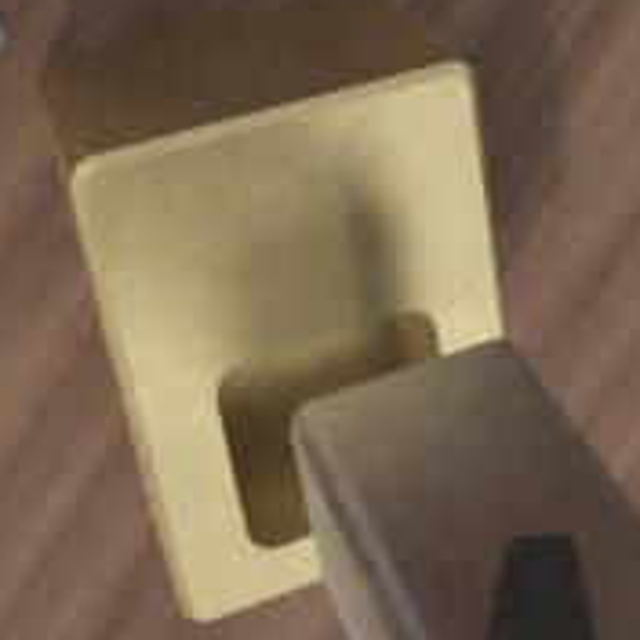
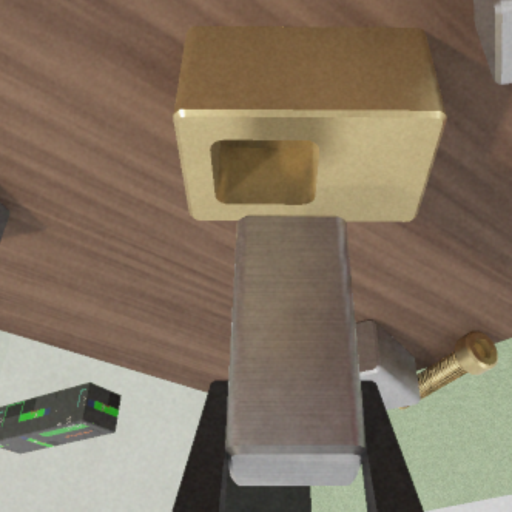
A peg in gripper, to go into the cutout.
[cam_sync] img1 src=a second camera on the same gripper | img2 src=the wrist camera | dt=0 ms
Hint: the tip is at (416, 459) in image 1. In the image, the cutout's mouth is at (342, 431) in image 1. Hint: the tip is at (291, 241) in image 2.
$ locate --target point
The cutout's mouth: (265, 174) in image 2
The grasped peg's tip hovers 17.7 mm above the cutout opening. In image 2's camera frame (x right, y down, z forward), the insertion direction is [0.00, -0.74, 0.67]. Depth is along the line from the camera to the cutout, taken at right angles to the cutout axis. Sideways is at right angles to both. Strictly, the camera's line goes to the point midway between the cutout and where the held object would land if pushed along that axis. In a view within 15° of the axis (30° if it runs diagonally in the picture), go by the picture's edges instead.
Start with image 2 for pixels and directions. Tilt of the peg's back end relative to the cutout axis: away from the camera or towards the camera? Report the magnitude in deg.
0 degrees
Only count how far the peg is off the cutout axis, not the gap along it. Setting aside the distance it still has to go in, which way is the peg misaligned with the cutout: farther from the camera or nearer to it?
Farther
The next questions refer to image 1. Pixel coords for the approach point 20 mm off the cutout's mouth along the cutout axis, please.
(395, 532)
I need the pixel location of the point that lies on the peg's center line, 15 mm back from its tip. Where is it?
(466, 543)
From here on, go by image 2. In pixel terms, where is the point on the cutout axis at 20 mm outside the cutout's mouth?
(263, 240)
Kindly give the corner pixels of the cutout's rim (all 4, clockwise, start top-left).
(208, 139), (320, 140), (314, 204), (216, 204)
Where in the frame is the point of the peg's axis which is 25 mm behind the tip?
(292, 340)
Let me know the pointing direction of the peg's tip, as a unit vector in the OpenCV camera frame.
[0.00, -0.74, 0.67]
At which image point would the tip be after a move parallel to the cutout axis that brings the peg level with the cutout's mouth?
(290, 184)
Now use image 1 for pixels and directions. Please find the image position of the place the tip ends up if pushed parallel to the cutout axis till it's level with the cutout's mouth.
(367, 375)
